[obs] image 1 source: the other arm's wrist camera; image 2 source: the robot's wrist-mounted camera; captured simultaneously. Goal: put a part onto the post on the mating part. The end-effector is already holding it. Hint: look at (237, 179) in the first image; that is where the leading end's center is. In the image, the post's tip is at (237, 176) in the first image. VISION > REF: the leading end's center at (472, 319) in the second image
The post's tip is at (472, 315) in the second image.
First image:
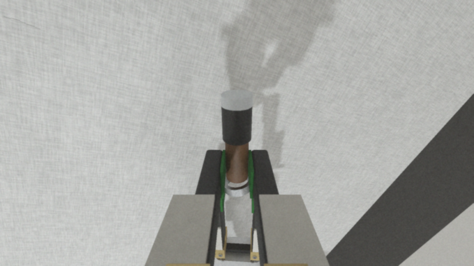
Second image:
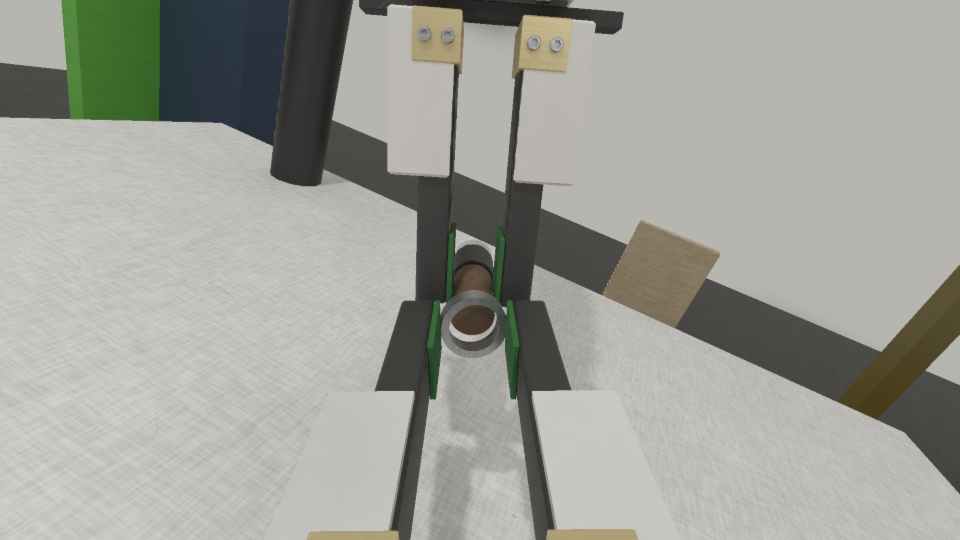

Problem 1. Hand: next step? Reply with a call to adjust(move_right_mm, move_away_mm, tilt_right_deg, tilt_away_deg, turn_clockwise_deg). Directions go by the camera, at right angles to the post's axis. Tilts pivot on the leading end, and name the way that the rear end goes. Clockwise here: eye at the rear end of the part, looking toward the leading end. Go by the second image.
adjust(0.0, -0.2, -8, 0, 0)
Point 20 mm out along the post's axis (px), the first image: (237, 193)
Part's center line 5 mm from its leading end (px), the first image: (237, 183)
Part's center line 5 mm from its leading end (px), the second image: (474, 325)
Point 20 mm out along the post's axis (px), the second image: (472, 339)
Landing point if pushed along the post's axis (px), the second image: (472, 315)
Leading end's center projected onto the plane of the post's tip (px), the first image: (237, 175)
